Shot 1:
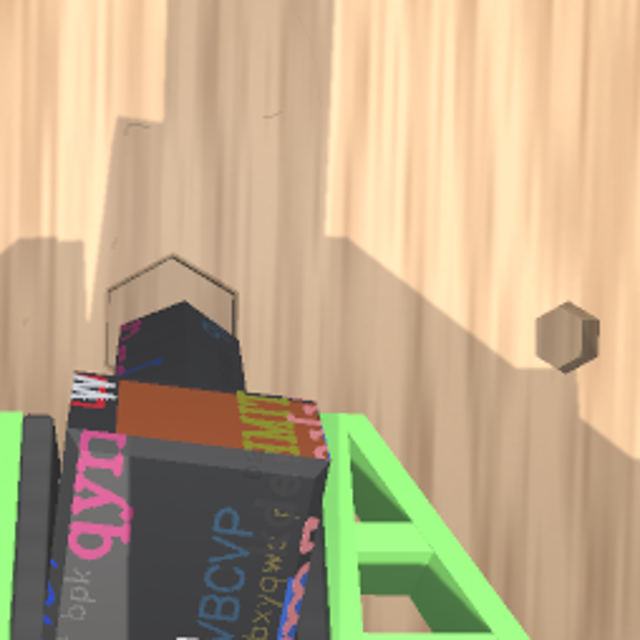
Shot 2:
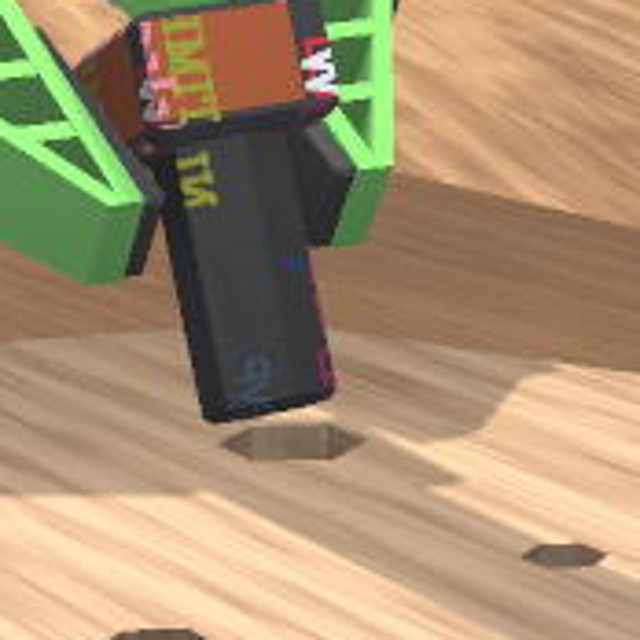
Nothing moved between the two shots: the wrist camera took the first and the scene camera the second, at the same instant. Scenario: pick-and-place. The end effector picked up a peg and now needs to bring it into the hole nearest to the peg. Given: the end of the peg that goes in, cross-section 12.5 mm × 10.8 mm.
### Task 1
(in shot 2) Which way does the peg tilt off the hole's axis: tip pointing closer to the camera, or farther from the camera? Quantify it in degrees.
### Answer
closer, 18.6 deg

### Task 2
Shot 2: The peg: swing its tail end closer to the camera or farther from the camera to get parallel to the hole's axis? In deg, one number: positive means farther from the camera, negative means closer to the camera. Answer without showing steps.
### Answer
-18.6

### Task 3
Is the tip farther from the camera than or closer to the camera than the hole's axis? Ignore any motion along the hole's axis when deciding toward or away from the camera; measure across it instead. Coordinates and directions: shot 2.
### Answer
farther

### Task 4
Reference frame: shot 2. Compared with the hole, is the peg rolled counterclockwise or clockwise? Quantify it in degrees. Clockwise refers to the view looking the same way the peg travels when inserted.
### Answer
clockwise, 6.3 deg

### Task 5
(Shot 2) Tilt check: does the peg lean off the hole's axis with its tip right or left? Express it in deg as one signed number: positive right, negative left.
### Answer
10.5

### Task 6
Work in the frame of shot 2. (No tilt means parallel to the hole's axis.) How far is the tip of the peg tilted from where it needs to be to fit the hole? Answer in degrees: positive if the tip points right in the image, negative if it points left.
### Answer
+10.5°
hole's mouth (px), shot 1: (171, 329)
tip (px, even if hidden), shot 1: (175, 360)
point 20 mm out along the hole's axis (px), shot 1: (178, 329)
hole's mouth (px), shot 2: (291, 440)
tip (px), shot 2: (271, 412)
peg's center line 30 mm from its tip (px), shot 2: (204, 88)
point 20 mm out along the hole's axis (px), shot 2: (287, 221)
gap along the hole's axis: 2.0 mm
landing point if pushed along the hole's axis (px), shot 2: (271, 433)
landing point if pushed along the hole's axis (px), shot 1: (174, 360)
